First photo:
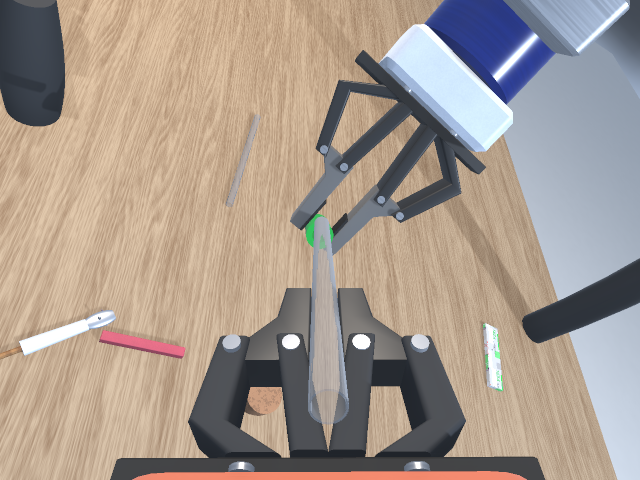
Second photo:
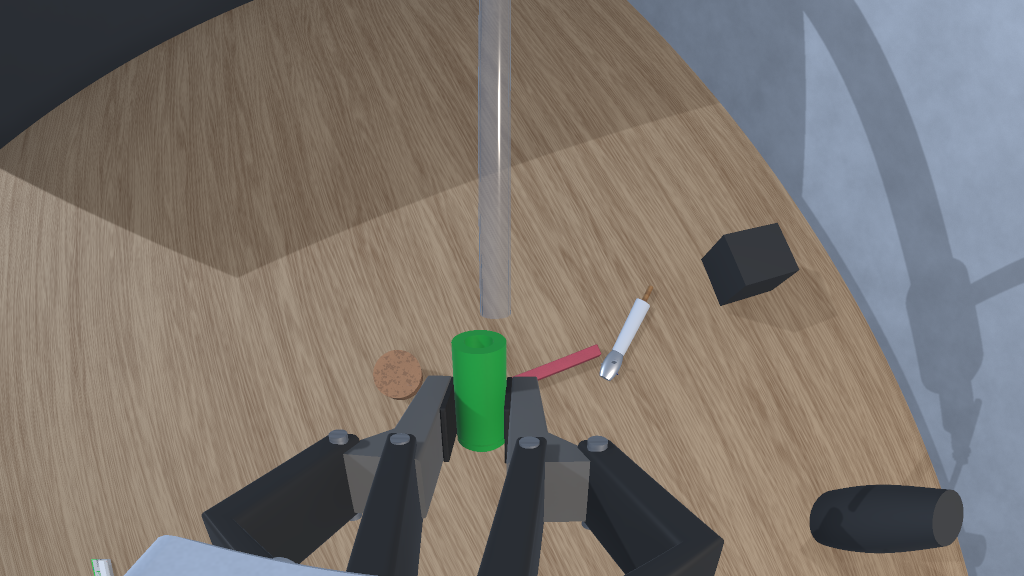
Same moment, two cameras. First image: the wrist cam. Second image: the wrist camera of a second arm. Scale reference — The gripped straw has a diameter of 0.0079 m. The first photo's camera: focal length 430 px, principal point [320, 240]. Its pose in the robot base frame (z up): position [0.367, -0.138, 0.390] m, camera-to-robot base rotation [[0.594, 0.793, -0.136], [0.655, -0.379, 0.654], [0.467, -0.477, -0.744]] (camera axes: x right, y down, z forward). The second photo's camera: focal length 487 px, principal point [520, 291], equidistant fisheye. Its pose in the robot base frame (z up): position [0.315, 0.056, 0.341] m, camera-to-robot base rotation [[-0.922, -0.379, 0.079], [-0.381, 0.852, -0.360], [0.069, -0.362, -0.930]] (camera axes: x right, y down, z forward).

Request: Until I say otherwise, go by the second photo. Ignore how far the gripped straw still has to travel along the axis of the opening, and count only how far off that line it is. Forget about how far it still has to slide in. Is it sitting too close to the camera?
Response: Yes

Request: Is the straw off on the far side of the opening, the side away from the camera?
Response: No

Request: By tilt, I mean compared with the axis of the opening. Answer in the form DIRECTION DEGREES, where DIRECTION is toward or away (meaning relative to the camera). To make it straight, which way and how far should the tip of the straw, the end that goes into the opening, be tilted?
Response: away 5
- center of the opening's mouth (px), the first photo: [319, 235]
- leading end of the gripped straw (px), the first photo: [321, 223]
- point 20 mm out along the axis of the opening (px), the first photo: [321, 242]
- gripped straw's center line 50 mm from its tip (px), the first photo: [322, 250]
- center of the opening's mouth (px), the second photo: [478, 341]
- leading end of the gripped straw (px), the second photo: [495, 314]
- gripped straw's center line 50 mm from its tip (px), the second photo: [494, 117]
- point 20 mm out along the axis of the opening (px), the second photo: [477, 274]
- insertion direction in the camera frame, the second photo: [-0.01, 0.94, 0.34]
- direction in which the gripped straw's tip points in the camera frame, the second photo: [0.00, 0.96, 0.26]
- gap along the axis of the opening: 11.4 mm
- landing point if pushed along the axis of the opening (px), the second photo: [496, 352]
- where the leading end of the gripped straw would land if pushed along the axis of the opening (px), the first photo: [320, 220]

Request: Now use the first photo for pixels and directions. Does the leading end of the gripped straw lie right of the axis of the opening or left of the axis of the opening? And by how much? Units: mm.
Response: right, 0.5 mm

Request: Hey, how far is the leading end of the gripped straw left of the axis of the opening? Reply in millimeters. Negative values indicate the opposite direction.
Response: -0.5
